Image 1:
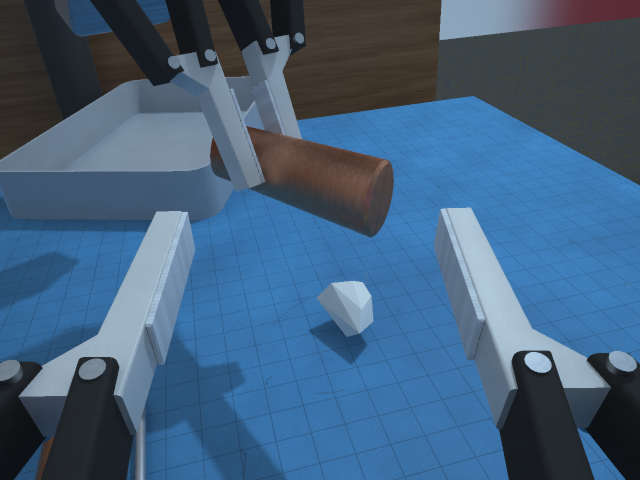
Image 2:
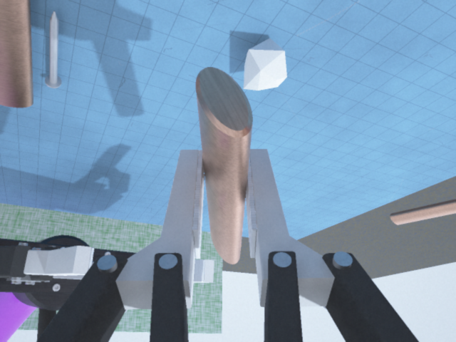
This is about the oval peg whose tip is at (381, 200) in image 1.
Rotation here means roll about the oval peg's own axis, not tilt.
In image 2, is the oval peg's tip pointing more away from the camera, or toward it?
away

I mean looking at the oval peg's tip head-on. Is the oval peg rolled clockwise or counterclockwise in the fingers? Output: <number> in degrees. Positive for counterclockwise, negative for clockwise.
-21.4

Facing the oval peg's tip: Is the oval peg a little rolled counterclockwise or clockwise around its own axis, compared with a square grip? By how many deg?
clockwise, 21.4 degrees

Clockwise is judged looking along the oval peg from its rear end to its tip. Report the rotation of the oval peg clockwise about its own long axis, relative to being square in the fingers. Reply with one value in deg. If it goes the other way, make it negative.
-21.4
